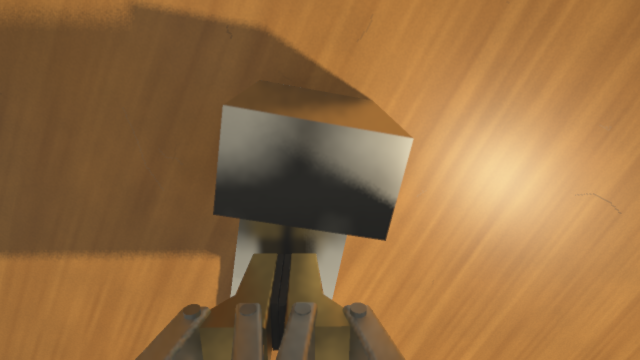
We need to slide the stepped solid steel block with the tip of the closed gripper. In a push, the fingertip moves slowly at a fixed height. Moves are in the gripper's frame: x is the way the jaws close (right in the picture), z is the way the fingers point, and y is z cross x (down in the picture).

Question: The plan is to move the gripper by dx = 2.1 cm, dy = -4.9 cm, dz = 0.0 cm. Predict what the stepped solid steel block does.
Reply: It slides, and turns counterclockwise by about 10° (seen from above).

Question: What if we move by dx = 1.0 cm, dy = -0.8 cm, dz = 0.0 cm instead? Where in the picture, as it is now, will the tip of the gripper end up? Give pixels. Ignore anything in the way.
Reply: [313, 254]
